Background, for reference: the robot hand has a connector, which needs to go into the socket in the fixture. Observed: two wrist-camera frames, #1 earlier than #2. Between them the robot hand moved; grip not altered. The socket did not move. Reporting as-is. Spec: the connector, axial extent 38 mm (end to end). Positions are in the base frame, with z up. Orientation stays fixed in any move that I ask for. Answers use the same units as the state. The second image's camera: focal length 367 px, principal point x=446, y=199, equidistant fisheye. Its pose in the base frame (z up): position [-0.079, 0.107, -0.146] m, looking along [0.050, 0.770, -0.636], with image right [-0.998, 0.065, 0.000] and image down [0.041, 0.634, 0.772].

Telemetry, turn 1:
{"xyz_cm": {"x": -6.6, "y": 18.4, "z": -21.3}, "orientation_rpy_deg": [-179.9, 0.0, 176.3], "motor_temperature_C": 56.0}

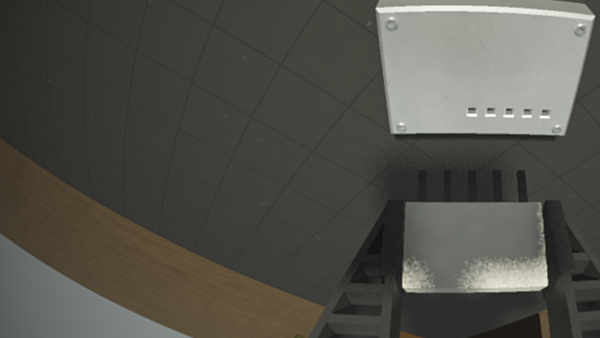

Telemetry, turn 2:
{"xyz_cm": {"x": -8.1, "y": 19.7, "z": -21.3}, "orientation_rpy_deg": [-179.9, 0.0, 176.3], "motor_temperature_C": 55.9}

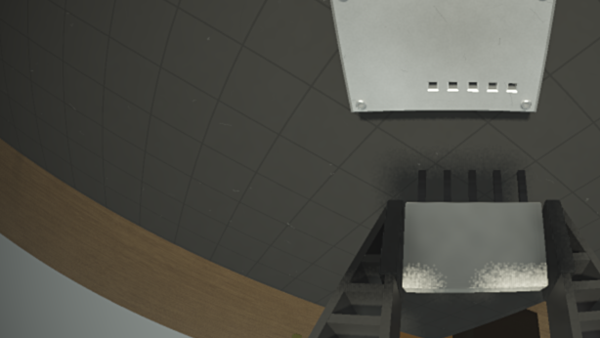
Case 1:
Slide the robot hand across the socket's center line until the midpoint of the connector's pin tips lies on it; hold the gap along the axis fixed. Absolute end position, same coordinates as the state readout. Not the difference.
{"x": -8.4, "y": 19.2, "z": -21.3}
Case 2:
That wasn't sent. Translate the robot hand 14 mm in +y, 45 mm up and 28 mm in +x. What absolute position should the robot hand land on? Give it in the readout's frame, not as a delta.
{"x": -5.3, "y": 21.1, "z": -16.8}
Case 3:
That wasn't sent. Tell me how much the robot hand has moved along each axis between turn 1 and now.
{"x": -1.5, "y": 1.3, "z": 0.0}
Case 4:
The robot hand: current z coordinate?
-21.3 cm
